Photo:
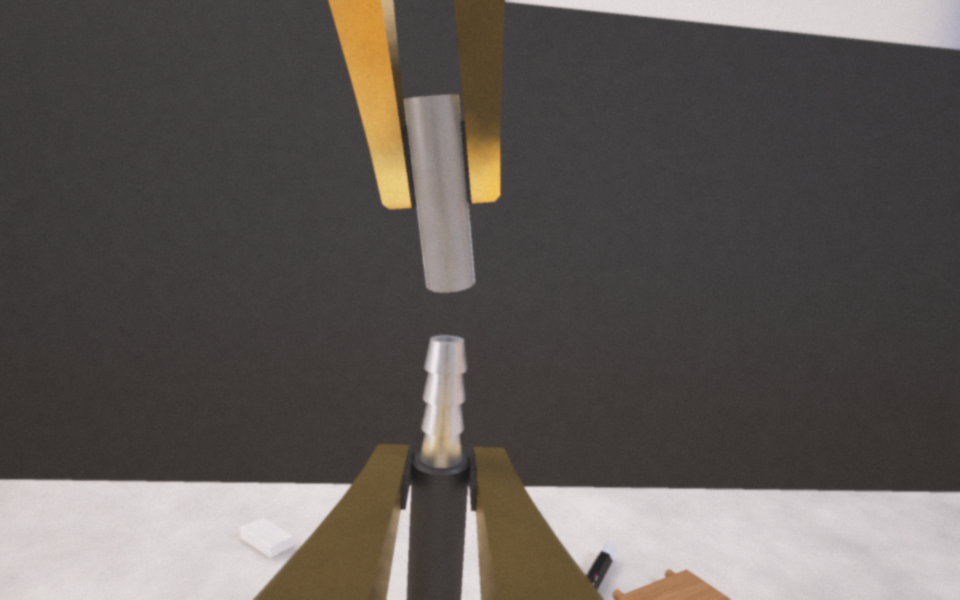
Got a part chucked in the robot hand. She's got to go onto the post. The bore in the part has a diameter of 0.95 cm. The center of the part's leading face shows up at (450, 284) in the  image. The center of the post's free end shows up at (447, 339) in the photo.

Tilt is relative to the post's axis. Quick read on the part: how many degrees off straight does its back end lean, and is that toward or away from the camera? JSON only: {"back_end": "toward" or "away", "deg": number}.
{"back_end": "toward", "deg": 11.0}

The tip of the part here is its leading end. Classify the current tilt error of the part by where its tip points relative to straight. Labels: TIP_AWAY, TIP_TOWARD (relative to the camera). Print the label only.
TIP_AWAY

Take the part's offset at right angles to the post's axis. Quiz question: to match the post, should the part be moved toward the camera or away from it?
Toward it

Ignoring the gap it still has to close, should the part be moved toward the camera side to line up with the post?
Yes

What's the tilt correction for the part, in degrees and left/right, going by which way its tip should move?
8.4° left

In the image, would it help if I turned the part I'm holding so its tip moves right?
No
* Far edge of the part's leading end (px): (450, 277)
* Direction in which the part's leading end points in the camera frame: [0.08, 0.94, 0.34]
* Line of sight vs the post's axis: 76.4°
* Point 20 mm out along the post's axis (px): (452, 243)
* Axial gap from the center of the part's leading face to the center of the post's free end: 8 mm
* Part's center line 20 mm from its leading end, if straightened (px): (454, 208)
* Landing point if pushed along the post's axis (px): (449, 313)
